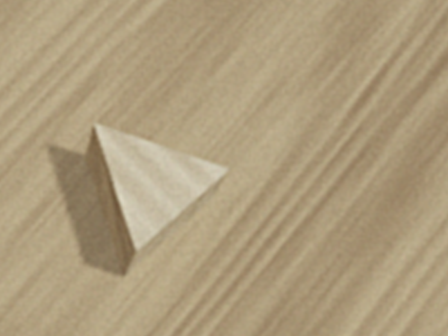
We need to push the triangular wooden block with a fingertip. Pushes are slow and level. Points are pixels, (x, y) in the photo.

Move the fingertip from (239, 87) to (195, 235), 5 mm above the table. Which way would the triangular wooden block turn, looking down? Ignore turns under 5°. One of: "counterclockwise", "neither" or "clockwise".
clockwise
